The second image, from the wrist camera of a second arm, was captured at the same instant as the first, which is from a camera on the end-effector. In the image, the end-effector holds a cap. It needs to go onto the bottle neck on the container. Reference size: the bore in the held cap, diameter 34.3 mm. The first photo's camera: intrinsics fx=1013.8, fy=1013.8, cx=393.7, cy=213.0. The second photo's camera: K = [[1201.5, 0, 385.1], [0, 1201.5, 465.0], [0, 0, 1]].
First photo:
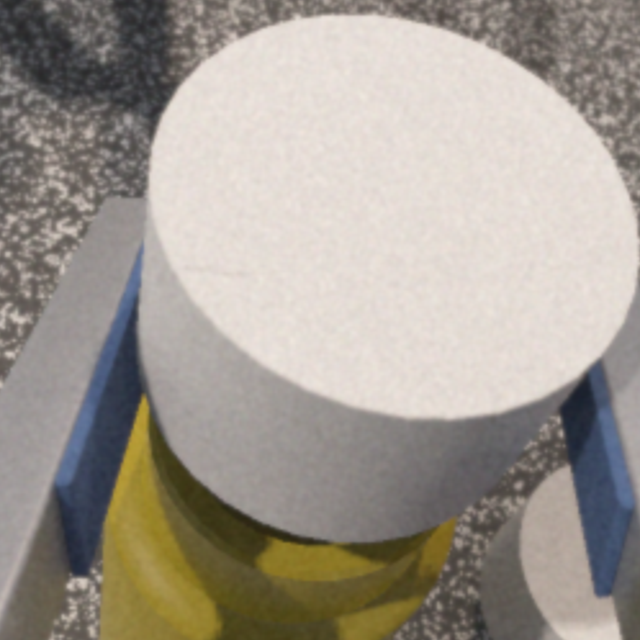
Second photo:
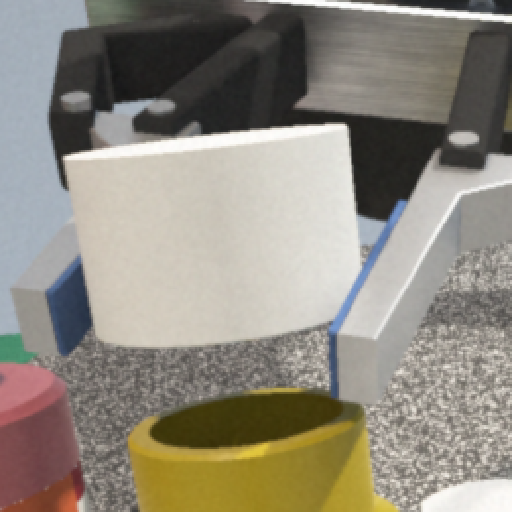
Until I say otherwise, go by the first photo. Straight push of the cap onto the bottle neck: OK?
Yes. It's lined up and straight, so slide it straight on.
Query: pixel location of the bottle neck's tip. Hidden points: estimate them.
(315, 413)
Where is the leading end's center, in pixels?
(343, 343)
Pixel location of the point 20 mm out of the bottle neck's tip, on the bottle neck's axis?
(355, 313)
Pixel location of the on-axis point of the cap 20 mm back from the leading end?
(394, 215)
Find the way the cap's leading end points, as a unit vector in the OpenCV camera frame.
[-0.23, 0.59, 0.77]
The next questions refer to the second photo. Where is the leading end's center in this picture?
(231, 316)
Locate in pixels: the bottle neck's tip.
(246, 418)
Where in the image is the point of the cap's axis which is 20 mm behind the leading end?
(210, 167)
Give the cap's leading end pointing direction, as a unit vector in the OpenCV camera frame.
[0.10, 0.95, 0.31]
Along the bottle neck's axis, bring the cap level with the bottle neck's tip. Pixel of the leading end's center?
(246, 418)
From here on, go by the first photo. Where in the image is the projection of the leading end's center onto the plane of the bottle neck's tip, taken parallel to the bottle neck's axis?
(315, 413)
